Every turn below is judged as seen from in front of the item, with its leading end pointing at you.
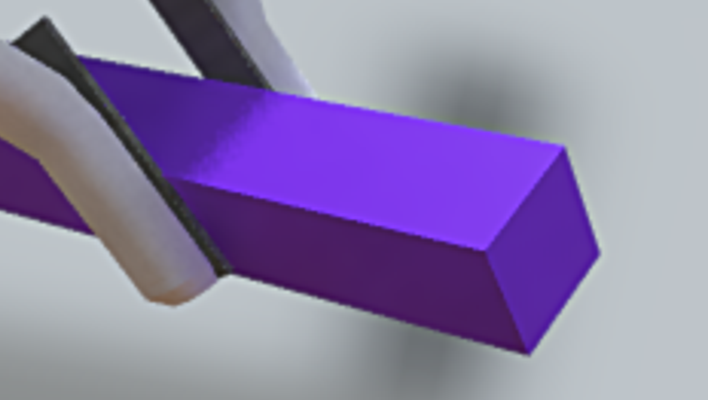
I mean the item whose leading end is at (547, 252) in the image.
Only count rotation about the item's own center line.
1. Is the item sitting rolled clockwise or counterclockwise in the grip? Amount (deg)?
11.8 deg counterclockwise
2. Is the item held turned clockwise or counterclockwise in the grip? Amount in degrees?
11.8 deg counterclockwise
